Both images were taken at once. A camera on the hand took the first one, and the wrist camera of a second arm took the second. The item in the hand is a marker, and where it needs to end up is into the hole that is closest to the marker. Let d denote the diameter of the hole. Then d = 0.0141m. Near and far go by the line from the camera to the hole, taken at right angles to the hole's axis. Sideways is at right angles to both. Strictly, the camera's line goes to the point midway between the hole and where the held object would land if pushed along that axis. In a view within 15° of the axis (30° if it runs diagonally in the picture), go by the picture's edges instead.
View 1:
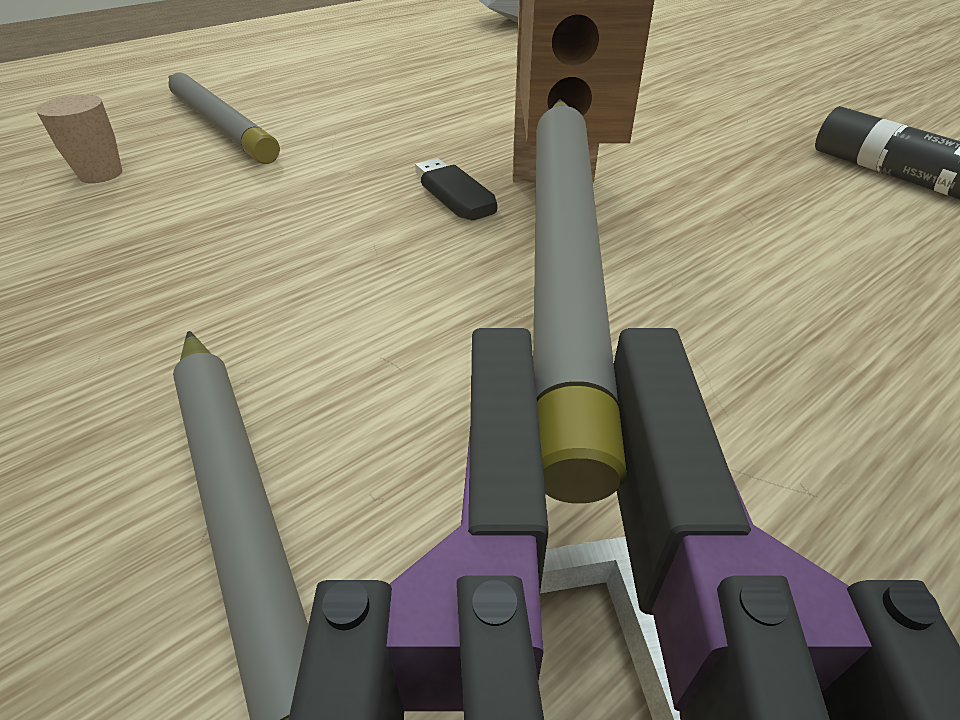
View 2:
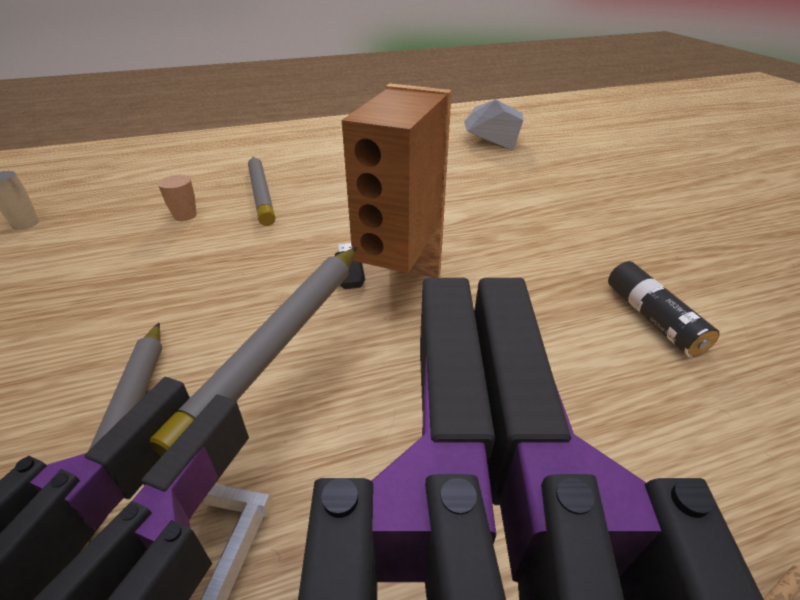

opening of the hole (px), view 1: (569, 100)
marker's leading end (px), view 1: (559, 101)
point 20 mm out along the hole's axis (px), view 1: (576, 124)
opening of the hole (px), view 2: (371, 244)
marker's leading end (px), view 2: (355, 247)
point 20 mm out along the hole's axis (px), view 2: (356, 263)
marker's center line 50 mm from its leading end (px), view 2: (302, 304)
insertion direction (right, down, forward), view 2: [0.36, -0.58, 0.72]
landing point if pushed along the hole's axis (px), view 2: (364, 237)
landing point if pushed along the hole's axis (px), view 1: (556, 89)
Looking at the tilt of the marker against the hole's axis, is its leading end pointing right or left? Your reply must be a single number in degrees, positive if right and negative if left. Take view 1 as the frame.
5
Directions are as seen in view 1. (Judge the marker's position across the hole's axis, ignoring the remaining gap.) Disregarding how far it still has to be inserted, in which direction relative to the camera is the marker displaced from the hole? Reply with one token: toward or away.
toward
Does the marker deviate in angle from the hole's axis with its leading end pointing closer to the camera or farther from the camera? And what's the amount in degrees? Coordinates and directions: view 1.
closer, 1 deg
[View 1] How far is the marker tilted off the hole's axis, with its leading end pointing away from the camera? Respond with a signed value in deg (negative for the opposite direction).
-1
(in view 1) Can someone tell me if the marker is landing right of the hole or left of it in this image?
It's landing left of it.
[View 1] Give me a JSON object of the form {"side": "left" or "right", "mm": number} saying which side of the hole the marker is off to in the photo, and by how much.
{"side": "left", "mm": 3.0}
